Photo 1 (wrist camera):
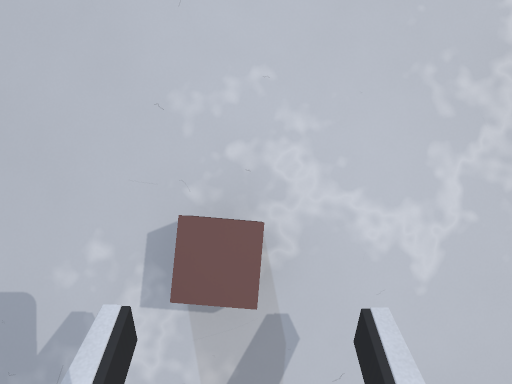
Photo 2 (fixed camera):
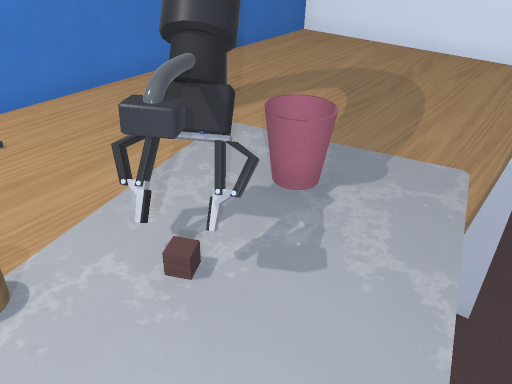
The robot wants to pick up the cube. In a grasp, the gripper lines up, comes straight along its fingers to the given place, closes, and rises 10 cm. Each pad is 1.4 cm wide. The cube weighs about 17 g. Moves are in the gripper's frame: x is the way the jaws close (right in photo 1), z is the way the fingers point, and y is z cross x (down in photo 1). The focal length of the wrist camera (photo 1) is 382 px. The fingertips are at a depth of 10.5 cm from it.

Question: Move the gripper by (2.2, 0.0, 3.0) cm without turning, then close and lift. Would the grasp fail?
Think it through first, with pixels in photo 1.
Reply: Open fingertips: (222, 252) and (399, 254)
Their height above the table: 1.2 cm
Way in: a finger hits the cube at (217, 305).
Answer: Yes
